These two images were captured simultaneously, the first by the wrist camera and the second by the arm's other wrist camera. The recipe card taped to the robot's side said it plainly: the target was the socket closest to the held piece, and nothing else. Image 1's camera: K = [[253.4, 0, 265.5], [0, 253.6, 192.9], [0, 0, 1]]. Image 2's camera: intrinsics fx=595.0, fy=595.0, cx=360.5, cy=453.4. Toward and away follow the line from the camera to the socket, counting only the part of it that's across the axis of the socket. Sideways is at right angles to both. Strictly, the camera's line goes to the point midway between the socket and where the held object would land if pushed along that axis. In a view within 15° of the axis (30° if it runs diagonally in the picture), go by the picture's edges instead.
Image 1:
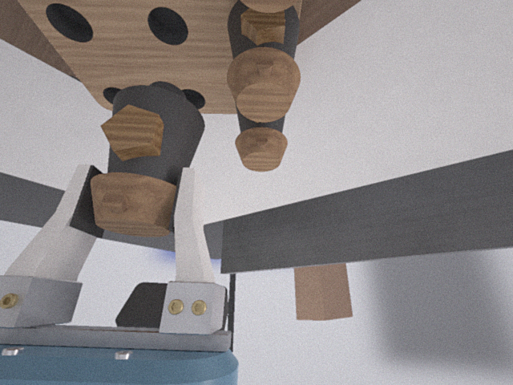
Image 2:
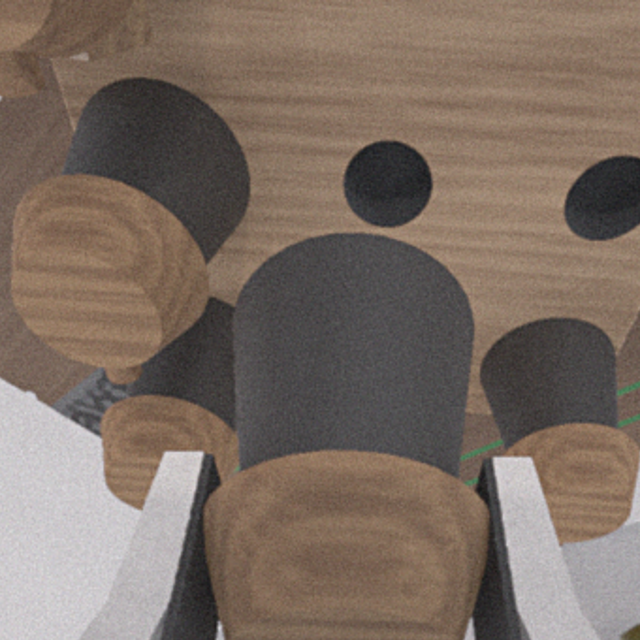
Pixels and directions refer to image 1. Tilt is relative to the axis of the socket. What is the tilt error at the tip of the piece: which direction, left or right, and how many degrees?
Right, 2°
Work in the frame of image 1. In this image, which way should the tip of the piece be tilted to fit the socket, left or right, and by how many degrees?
Left, 2 degrees
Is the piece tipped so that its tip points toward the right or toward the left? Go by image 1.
Its tip points toward the right.
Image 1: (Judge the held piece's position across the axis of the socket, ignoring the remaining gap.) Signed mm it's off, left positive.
-7 mm
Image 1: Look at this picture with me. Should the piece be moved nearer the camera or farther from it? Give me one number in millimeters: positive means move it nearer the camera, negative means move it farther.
+1 mm
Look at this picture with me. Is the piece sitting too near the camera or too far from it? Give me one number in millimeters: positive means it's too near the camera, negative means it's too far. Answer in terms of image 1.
-1 mm
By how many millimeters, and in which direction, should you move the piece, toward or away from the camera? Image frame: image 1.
1 mm toward the camera
